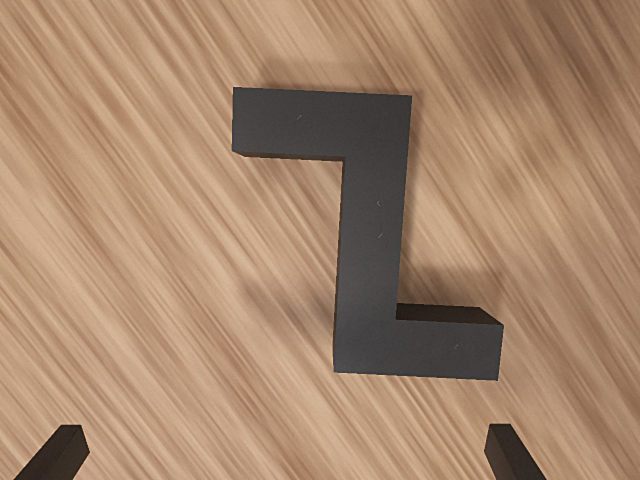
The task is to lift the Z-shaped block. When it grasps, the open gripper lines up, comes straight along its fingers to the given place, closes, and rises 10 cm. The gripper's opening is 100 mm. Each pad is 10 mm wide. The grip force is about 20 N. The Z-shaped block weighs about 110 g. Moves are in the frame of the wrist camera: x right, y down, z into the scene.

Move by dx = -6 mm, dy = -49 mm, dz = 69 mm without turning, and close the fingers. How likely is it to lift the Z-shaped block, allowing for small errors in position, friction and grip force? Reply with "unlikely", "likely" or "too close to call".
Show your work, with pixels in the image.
Open fingertips: (168, 241) and (401, 240)
Their height above the table: 12 mm
Way in: clear.
The fingers overlap it by 14 mm from their tips.
Width at the pads: 23 mm
Once gripped, the pads press on it head-on.
Weight: about 110 g
Center of mass: (367, 236)
The pads can hold that.
Answer: likely
